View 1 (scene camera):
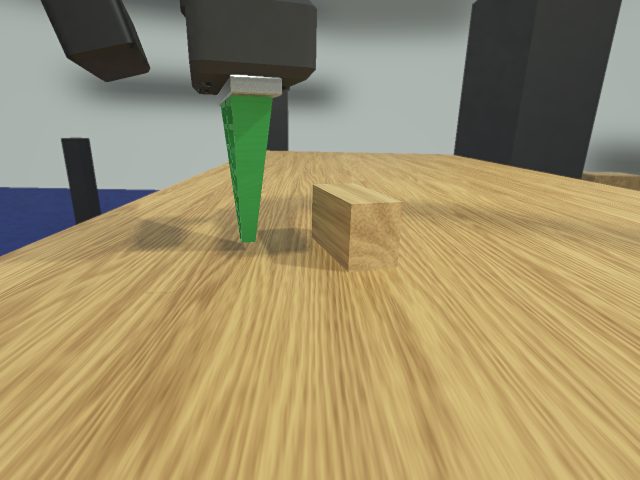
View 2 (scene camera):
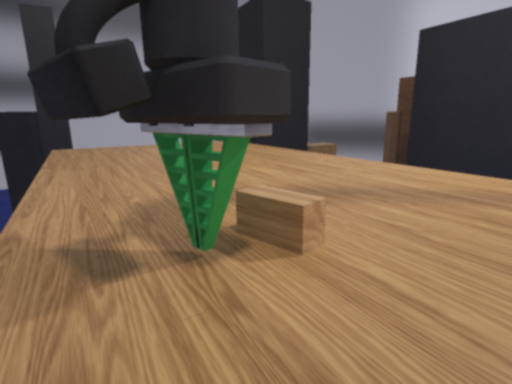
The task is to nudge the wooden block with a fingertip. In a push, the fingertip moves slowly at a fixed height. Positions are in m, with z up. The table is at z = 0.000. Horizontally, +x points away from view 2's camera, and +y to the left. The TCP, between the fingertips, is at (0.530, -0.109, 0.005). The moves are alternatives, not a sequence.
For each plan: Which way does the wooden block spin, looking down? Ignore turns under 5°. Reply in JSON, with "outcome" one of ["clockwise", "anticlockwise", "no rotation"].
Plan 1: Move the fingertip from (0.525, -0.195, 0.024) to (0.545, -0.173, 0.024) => {"outcome": "no rotation"}
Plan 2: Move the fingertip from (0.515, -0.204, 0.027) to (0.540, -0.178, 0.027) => {"outcome": "no rotation"}
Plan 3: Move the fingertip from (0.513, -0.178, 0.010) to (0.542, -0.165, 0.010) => {"outcome": "no rotation"}
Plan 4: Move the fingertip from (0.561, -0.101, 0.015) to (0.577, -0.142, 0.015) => {"outcome": "clockwise"}
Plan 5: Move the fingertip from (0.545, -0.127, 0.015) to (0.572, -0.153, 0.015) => {"outcome": "clockwise"}
